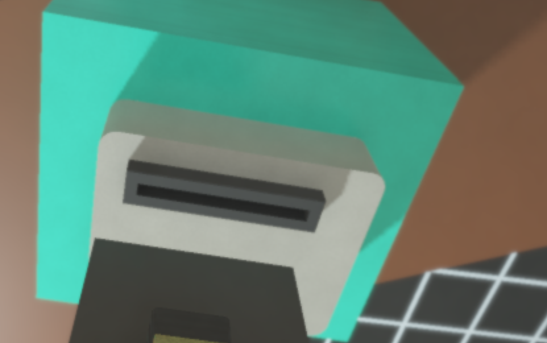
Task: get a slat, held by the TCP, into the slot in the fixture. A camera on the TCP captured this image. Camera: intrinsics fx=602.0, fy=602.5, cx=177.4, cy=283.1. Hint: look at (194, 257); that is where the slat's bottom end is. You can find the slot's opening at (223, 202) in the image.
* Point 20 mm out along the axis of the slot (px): (226, 241)
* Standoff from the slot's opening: 0.0293 m
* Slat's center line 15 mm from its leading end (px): (193, 294)
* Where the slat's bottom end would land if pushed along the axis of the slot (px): (194, 199)
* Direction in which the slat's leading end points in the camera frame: [0.03, -0.61, 0.79]
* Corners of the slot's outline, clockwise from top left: (137, 183), (310, 210), (306, 221), (136, 195)
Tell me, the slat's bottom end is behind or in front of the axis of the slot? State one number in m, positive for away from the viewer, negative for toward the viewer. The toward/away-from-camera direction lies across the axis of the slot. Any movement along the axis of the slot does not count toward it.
-0.0016
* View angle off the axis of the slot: 30 degrees
